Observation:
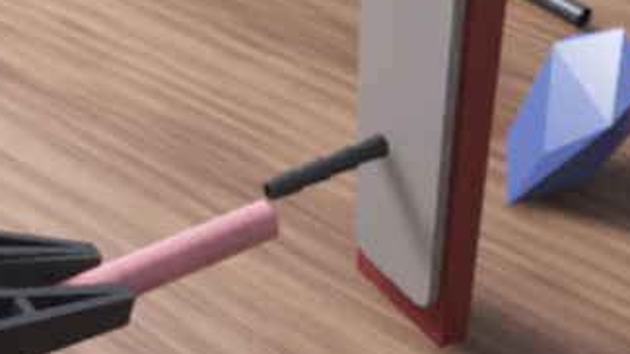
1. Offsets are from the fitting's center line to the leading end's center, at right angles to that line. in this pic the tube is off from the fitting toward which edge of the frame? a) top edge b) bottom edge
b
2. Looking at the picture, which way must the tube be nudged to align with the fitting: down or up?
Up
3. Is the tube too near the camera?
No
